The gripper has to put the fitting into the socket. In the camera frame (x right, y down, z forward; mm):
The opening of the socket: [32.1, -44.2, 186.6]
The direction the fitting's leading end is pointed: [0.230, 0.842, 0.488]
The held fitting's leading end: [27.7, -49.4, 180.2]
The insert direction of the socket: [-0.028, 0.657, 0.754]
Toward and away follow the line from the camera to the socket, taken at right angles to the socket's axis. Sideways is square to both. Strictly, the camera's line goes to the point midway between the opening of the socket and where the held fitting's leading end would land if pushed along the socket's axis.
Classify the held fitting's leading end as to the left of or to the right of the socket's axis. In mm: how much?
left, 4.4 mm
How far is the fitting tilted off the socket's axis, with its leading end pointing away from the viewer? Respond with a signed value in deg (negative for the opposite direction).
-16
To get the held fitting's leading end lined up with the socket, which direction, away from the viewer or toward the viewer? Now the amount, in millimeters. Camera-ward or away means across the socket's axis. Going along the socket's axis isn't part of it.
away, 1.2 mm
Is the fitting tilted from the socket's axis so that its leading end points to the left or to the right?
right
